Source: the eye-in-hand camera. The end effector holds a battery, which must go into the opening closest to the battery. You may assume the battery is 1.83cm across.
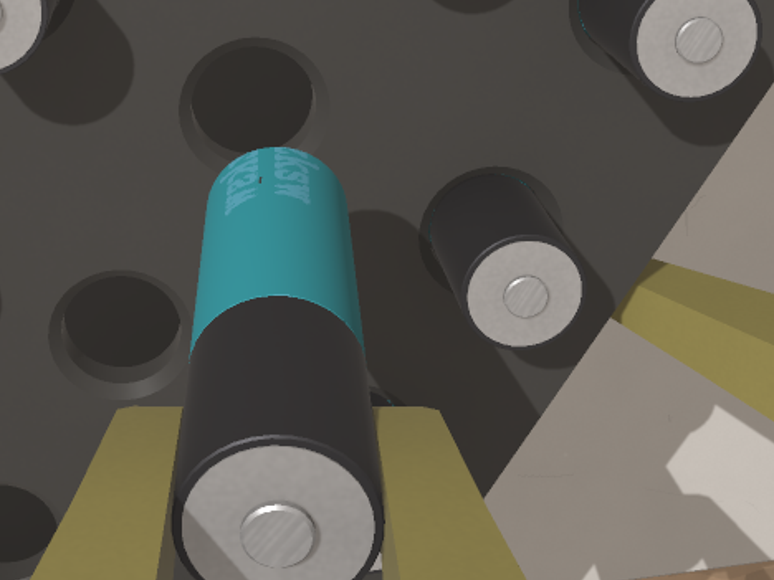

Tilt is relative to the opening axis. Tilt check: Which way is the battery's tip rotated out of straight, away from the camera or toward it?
The tip is rotated 1.6° toward the camera.
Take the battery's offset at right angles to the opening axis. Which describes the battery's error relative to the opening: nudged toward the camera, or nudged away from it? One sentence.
It's nudged away from the camera.
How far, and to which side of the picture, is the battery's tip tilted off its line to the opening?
4.4° to the right
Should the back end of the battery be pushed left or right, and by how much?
Right, 4.4°
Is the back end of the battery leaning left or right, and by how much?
Left, 4.4°
